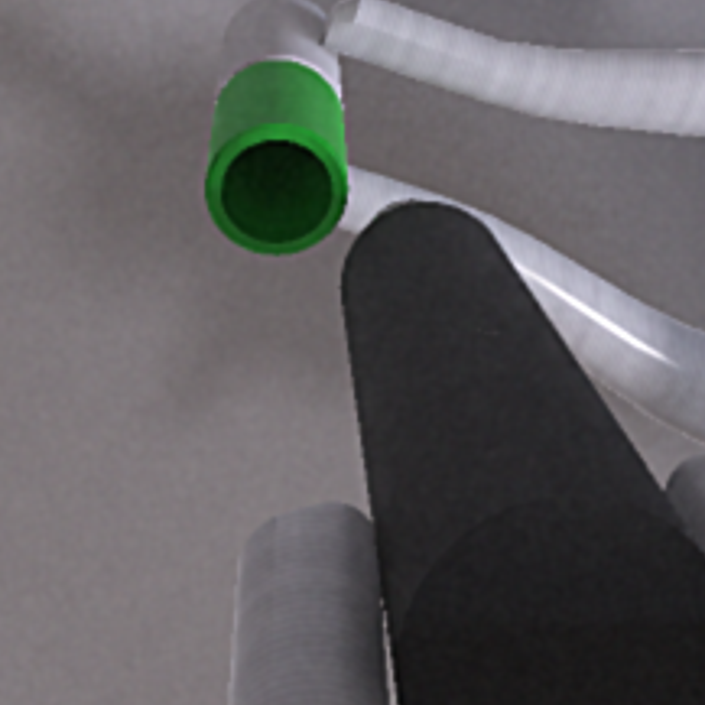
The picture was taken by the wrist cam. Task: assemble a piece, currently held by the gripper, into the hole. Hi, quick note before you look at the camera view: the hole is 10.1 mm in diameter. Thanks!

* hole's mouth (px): x=276, y=191
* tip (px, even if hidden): x=410, y=246
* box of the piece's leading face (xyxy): [364, 200, 456, 292]
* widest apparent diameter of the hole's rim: 112 px
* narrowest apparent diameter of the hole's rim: 103 px
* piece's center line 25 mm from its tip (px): x=434, y=309
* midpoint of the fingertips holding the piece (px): x=521, y=519
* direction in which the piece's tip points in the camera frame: [-0.06, -0.03, 1.00]
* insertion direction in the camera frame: [-0.06, -0.27, 0.96]
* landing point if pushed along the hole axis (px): x=409, y=241
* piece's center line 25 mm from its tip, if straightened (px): x=432, y=387
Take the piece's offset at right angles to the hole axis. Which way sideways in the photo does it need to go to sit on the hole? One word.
left
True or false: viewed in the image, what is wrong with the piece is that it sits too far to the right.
True
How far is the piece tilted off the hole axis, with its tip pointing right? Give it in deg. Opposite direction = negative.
-1
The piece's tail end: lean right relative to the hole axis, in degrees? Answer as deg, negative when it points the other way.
1
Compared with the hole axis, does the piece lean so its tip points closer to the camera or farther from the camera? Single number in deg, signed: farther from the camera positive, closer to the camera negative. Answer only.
14
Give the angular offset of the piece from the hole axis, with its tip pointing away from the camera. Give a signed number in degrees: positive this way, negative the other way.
14
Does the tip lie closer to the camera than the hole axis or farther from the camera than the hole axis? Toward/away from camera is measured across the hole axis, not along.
farther
